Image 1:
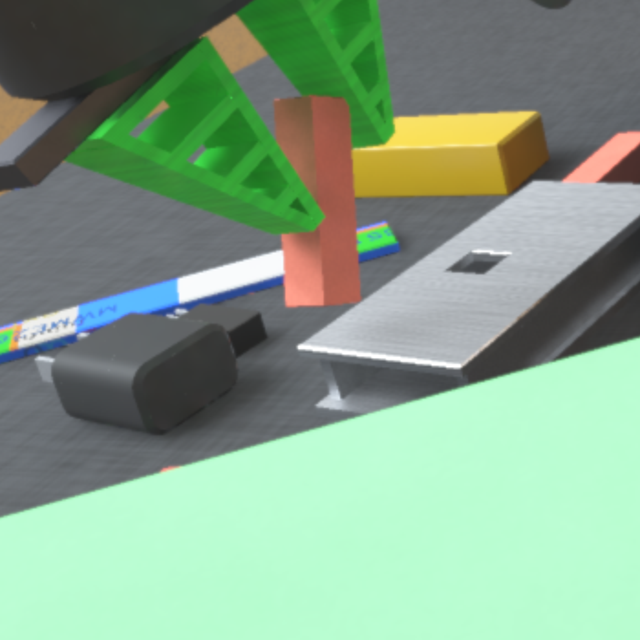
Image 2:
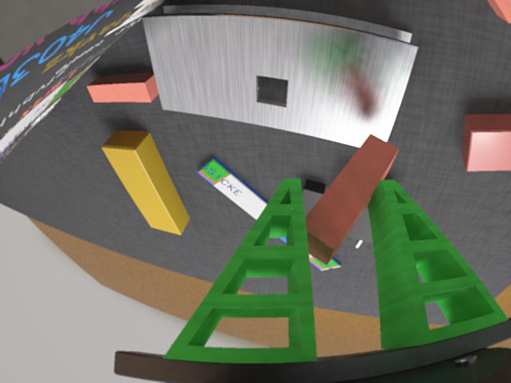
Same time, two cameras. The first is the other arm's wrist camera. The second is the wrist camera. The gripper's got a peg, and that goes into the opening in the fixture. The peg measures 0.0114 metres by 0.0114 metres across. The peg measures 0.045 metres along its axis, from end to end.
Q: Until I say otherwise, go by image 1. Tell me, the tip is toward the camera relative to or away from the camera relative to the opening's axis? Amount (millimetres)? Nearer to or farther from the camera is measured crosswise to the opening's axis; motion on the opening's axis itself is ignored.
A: Toward, 25 mm
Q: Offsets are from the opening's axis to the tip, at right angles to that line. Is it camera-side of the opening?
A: Yes.
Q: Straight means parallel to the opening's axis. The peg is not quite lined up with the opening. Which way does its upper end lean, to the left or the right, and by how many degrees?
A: To the right, 11°
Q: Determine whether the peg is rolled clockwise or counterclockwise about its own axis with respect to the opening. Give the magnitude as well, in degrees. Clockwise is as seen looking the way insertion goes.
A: 0°
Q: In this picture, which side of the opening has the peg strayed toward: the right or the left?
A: It has strayed toward the left.
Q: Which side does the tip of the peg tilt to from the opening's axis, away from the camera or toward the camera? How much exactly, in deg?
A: Toward, 19°
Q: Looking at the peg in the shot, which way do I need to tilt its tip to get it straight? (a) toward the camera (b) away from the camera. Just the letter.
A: b
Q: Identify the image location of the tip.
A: (323, 304)
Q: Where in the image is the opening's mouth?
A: (477, 262)
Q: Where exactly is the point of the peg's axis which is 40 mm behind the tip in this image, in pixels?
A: (312, 123)
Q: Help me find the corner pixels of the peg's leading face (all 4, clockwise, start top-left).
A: (286, 306), (323, 302), (361, 301), (324, 306)
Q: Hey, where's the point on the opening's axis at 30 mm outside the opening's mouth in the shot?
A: (451, 147)
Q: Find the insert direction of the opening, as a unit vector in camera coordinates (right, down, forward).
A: [0.16, 0.91, 0.38]
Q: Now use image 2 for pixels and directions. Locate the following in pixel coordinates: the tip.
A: (380, 151)
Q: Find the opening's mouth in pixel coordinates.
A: (271, 91)
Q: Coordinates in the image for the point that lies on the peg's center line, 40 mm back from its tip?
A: (323, 232)
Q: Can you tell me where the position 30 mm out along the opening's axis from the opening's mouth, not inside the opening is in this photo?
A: (244, 139)
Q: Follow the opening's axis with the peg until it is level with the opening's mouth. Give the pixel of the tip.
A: (380, 135)
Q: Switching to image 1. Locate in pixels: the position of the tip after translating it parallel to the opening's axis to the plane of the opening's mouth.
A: (334, 342)
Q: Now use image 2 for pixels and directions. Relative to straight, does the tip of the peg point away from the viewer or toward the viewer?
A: toward
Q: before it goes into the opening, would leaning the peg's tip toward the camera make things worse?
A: yes
